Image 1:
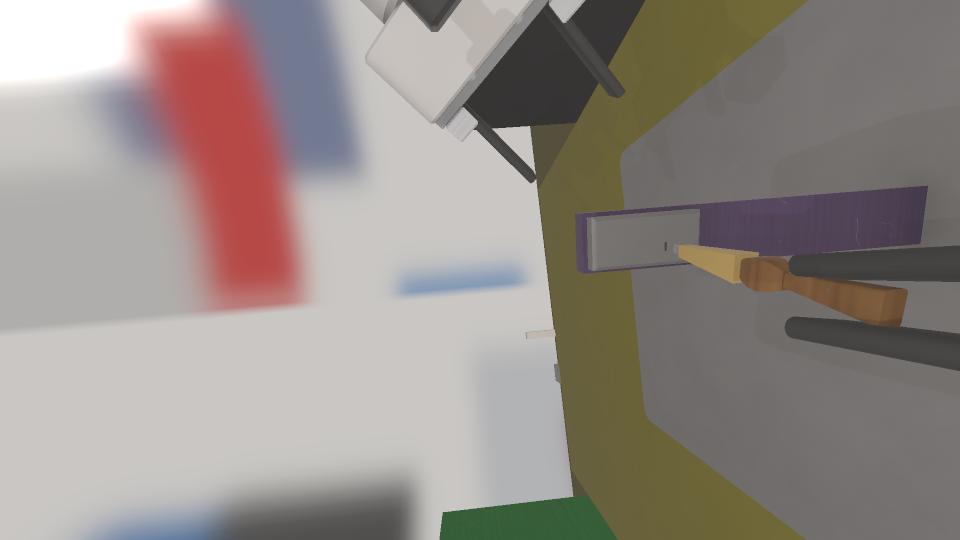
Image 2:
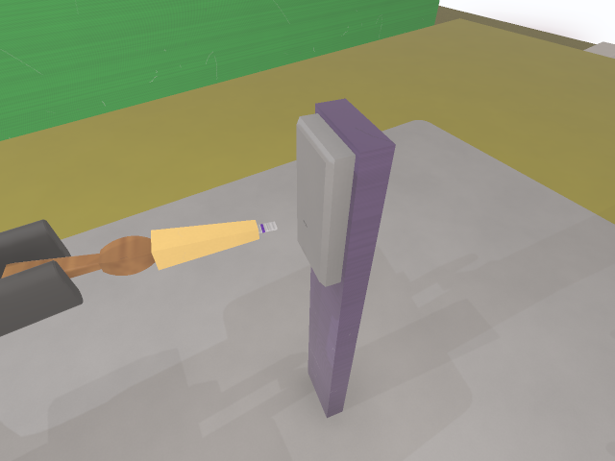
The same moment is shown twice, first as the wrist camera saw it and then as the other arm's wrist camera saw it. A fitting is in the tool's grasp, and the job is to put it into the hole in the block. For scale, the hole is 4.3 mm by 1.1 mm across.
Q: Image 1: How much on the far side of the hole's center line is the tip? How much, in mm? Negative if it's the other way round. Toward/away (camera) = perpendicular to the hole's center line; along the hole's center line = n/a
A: -2.3

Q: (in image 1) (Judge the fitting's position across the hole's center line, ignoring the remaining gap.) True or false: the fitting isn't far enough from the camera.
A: True

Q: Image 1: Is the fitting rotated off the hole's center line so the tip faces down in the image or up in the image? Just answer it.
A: Up

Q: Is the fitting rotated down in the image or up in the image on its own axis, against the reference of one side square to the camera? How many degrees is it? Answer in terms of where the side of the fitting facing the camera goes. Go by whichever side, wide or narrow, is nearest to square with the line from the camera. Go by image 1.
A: Can't tell exactly from this view: somewhere between 5 degrees up and 25 degrees down. I'd look again from closer, or from another side.

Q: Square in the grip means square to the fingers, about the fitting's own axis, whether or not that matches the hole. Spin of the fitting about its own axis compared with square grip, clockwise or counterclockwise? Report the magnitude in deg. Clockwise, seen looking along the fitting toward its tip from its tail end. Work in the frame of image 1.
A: Can't tell exactly from this view: somewhere between 5 degrees clockwise and 25 degrees counterclockwise. I'd look again from closer, or from another side.

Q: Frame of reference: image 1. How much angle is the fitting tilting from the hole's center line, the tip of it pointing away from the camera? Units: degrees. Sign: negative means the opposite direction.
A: -1

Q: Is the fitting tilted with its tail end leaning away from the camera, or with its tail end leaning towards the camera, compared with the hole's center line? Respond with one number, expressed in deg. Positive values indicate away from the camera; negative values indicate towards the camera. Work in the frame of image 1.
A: 1

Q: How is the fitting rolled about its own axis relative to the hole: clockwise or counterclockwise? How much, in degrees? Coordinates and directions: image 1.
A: Unclear from this view: somewhere between 22 degrees clockwise and 8 degrees counterclockwise. I'd look again from closer, or from another side.

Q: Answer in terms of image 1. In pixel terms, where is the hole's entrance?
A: (665, 246)

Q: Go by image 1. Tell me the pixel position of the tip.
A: (674, 248)

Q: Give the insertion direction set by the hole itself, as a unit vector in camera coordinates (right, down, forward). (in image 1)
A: [-0.06, -0.16, 0.99]

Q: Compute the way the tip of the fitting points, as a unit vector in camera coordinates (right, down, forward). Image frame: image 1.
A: [-0.07, -0.23, 0.97]

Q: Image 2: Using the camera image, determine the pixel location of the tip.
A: (276, 225)

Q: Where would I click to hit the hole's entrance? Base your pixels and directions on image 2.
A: (304, 222)

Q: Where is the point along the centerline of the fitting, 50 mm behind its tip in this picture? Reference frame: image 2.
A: (111, 259)

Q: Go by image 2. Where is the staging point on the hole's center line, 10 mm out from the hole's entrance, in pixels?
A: (276, 229)

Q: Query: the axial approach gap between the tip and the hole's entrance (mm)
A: 10.1 mm

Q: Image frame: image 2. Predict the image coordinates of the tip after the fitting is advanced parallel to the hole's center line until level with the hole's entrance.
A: (304, 218)

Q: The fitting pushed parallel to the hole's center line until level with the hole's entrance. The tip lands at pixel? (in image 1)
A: (661, 246)

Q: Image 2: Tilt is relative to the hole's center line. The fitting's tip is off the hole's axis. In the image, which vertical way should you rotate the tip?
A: Up

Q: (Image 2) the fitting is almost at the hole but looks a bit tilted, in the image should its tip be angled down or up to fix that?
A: its tip should be angled up.
